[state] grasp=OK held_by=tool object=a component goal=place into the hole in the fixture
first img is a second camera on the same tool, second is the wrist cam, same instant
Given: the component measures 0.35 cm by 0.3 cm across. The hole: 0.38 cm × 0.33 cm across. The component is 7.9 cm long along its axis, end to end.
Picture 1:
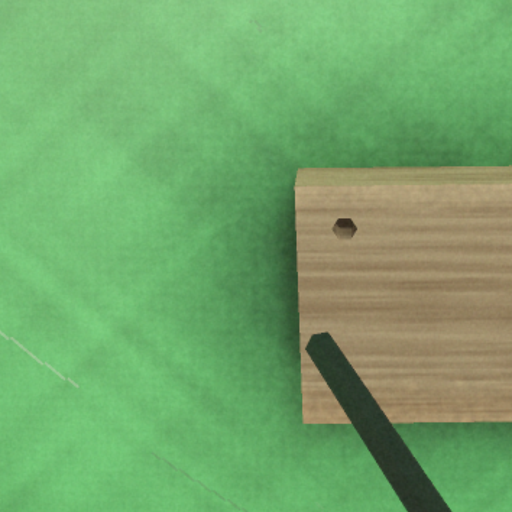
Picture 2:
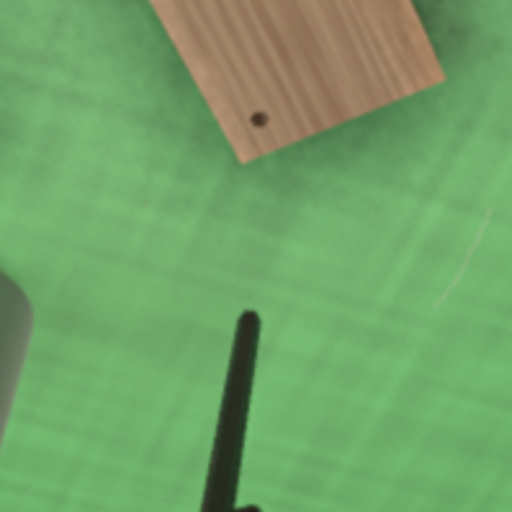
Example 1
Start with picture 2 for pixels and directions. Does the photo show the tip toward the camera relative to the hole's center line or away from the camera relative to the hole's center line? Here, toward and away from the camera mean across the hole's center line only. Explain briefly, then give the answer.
Picture 2: tip at (249, 319), hole at (259, 119)
Picture 1: tip at (319, 344), hole at (344, 228)
Let g be the gap along the axis, d the offset away from picture 2's camera, and s the offset to the right in picture 2
s ≈ -5.0 mm
In picture 2 it looks 27.4 mm out along the axis: 0.56 g + 0.83 d + 0.02 s = 27.4
In picture 1 it looks -1.8 mm across the axis (right is positive): -0.97 d - 0.25 s = -1.8
Solving: g = 44.4 mm, d = 3.1 mm
Answer: Away
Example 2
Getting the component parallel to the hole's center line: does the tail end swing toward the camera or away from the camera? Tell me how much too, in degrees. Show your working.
Tip at (249, 319)
30 mm back along its center line: (230, 434)
If it were straight, that would be at (266, 511)
The difference has a component of 64.6 px toward the camera
At about 6.27 px/mm, that's 64.6 / 6.27 = 10.3 mm
Its tail end leans asin(10.3 / 30) = 20° that way, so its tip points away from the camera
Answer: 20° away
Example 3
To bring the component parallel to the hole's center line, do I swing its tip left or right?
Left
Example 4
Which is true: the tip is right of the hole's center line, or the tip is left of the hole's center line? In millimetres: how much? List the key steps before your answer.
Tip at (249, 319), hole at (259, 119)
Gap along the axis ≈ 44.3 mm
Pushed straight in, it lands at (233, 137)
Its miss has a component of 27.7 px left
Scale that way ≈ 5.59 px/mm
Offset = 27.7 / 5.59 = 5.0 mm
Answer: 5.0 mm left
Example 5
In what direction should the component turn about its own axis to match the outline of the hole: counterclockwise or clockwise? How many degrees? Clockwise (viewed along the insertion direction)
0°
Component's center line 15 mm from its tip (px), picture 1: (369, 419)
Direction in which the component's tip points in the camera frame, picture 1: [-0.37, -0.29, 0.88]
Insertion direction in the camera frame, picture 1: [-0.01, -0.30, 0.95]
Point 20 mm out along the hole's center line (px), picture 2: (268, 190)
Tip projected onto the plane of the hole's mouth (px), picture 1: (334, 192)
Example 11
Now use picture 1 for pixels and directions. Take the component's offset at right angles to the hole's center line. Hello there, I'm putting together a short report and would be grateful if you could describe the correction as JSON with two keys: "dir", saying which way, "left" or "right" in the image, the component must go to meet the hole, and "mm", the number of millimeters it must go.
{"dir": "right", "mm": 1.9}
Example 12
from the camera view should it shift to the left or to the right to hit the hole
to the right
